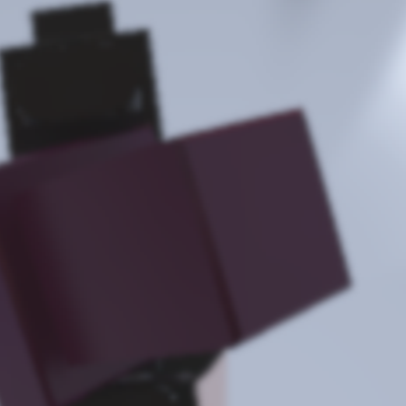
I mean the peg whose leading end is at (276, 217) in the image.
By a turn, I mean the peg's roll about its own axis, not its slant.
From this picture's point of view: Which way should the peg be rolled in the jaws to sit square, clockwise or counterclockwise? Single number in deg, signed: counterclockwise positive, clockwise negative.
-13
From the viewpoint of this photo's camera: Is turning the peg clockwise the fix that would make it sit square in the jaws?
yes
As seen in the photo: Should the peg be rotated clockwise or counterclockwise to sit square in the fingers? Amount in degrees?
clockwise, 13°
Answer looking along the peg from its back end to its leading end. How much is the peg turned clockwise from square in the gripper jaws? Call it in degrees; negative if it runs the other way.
13
